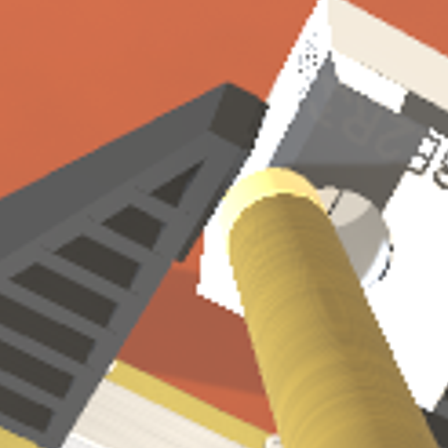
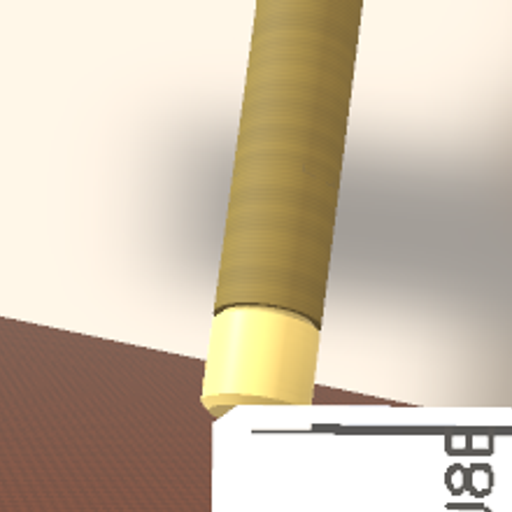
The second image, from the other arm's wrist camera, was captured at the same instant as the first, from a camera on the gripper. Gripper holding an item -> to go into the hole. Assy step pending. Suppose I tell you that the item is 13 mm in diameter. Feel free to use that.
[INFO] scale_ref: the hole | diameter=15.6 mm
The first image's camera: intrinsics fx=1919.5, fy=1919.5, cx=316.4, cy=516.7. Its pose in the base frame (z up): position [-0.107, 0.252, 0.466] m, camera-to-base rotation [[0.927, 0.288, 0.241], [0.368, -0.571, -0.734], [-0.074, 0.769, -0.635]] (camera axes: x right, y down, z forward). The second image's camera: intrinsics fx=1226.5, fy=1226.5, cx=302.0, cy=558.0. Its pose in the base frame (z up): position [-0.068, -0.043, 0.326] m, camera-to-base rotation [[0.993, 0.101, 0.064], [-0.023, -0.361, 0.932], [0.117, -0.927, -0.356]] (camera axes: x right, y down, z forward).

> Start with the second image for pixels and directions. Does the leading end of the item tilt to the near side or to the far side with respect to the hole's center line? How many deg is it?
near side, 2.9°
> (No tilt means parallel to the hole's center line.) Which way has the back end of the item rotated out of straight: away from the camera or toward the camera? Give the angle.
Away from the camera, 2.9°
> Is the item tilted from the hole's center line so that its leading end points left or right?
left
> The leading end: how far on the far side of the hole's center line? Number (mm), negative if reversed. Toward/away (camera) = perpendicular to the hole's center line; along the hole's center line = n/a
0.9
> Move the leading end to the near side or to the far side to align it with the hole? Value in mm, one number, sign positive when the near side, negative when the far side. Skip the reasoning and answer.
0.9
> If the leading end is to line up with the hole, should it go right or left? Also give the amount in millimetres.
right, 8.3 mm
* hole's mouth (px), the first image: [329, 249]
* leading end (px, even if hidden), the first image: [271, 217]
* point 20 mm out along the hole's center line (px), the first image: [333, 303]
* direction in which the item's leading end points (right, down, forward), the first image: [-0.13, -0.43, 0.89]
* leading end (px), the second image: [254, 416]
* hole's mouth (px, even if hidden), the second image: [325, 423]
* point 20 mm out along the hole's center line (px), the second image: [328, 256]
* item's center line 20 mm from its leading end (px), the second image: [276, 254]
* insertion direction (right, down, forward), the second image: [-0.02, 1.00, -0.06]
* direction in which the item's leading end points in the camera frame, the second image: [-0.13, 0.99, -0.11]
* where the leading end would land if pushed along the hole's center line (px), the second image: [254, 423]
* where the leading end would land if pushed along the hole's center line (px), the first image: [271, 215]
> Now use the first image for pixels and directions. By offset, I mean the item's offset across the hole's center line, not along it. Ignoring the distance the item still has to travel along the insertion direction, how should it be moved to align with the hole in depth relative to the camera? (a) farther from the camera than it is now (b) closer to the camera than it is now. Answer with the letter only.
a
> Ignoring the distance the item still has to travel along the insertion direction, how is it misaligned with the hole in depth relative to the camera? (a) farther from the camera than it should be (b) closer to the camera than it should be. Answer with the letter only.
b
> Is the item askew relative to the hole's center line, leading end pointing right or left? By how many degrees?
left, 6.8°
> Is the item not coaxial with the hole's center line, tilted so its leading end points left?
yes
